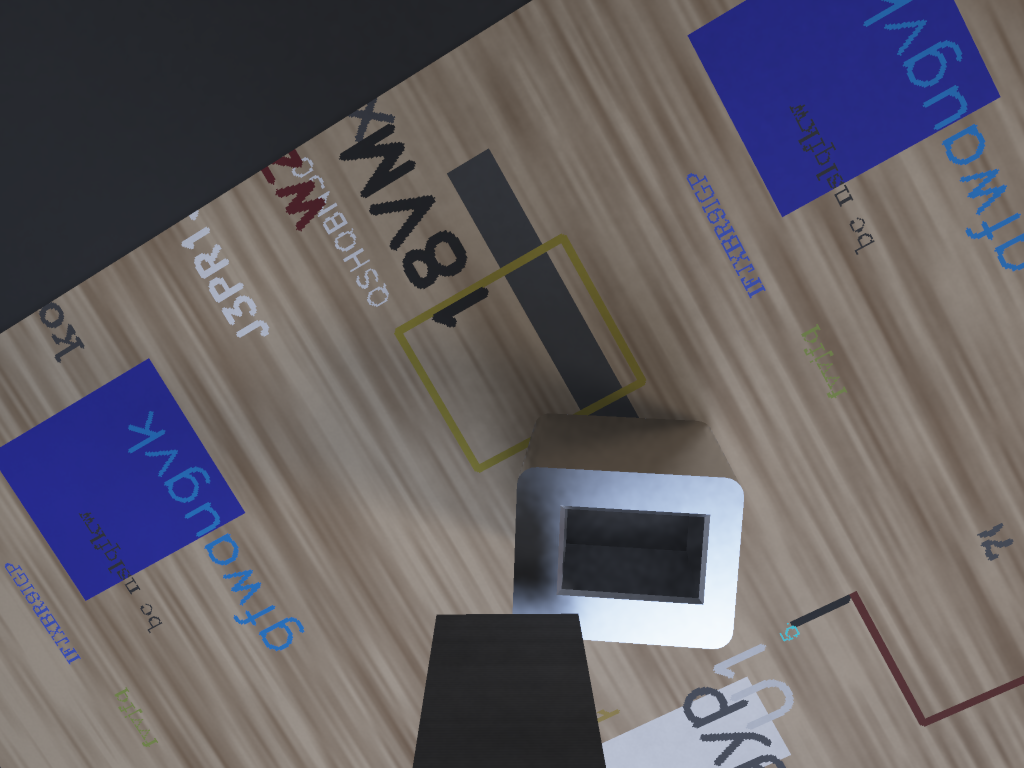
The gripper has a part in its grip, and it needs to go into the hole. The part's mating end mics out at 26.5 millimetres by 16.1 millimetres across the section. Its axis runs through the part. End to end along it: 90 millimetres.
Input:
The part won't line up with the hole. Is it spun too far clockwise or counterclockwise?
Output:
It's spun 2° too far counterclockwise.
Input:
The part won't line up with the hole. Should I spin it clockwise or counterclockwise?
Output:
Spin it 2° clockwise.
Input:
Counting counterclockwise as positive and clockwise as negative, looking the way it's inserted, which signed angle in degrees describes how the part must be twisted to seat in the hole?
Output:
-2°
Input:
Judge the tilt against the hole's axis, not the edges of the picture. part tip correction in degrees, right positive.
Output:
6
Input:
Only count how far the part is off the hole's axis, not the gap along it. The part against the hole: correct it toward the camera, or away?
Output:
toward the camera
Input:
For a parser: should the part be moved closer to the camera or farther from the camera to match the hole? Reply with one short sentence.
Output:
It should be moved closer to the camera.
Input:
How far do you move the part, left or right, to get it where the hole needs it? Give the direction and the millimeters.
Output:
22.7 mm right
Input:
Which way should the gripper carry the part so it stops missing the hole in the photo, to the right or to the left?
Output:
It should carry it to the right.
